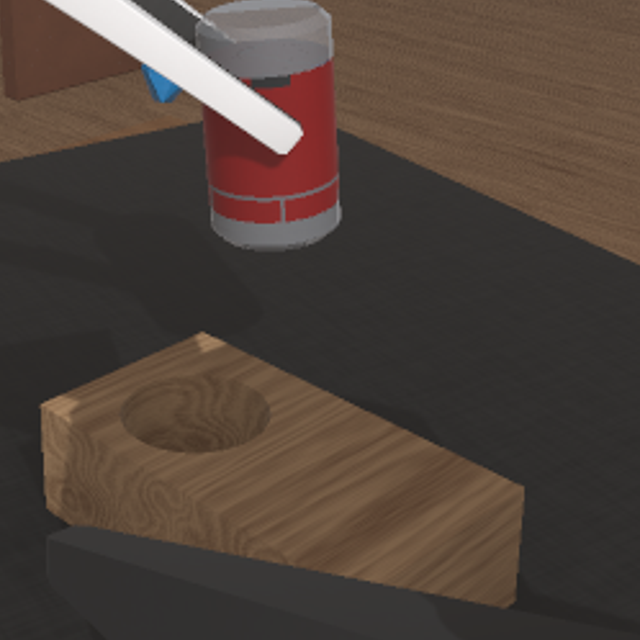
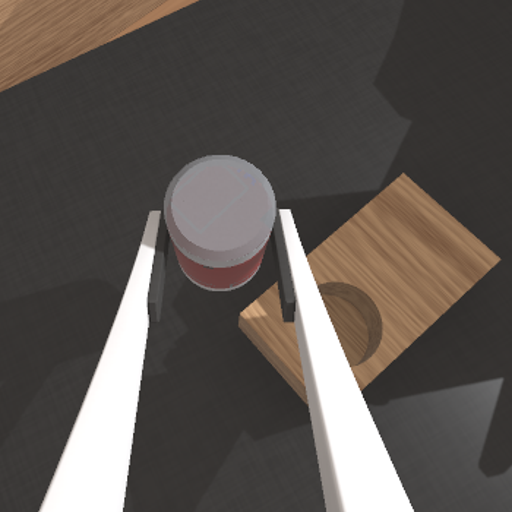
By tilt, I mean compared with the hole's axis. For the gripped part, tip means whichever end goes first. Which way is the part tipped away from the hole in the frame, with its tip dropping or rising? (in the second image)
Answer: rising

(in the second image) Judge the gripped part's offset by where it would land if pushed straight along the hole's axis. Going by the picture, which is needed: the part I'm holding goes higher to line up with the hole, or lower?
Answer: lower

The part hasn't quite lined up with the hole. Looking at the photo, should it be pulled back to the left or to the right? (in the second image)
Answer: It should be pulled back to the right.

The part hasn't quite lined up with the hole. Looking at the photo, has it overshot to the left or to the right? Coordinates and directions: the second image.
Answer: It has overshot to the left.
